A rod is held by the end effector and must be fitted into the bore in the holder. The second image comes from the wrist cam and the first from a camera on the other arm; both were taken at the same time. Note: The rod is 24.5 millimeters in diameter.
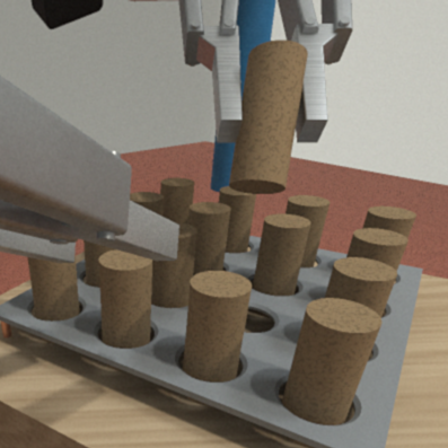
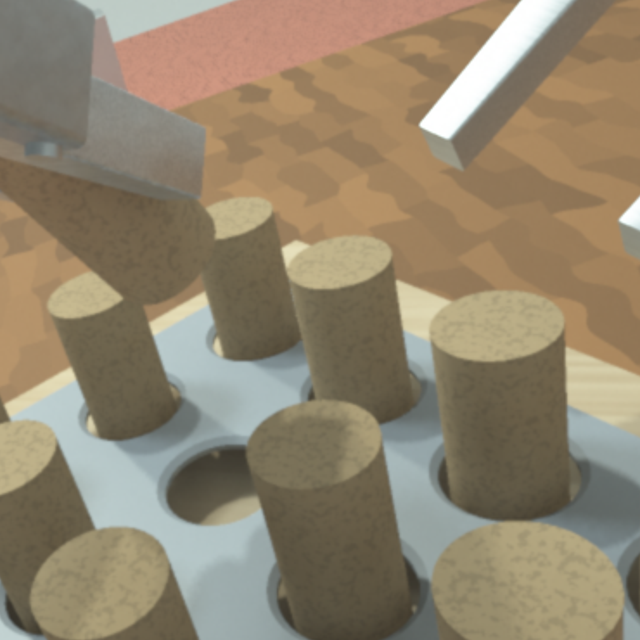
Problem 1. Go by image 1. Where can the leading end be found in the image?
(256, 187)

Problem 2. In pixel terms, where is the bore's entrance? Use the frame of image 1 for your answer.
(247, 316)

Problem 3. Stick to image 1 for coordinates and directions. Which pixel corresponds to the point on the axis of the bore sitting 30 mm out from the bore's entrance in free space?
(256, 263)

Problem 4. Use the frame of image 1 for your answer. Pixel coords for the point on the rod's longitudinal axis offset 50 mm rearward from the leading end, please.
(275, 69)

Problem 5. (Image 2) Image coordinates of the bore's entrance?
(220, 478)

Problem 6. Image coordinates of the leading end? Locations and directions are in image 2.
(163, 253)

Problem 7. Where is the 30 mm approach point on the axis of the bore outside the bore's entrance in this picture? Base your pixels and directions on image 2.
(189, 382)

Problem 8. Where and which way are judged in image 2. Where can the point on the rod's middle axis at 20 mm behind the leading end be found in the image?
(106, 196)

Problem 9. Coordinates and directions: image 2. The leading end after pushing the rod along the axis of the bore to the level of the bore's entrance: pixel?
(234, 487)

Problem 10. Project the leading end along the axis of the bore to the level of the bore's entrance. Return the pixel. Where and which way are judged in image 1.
(236, 314)

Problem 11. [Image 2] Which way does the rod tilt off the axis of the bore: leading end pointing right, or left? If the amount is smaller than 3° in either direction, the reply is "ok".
right

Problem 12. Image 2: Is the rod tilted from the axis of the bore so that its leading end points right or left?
right

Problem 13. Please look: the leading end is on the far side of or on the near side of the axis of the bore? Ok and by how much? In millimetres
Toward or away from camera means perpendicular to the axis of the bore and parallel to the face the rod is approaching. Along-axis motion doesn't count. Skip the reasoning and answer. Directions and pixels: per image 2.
near side, 4.8 mm

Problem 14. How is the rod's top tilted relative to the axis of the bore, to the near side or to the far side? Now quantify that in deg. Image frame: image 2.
near side, 19.0°

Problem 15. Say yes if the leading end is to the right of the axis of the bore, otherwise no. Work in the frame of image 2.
yes

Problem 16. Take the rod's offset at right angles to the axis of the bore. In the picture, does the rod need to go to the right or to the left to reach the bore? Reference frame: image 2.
It needs to go to the left.
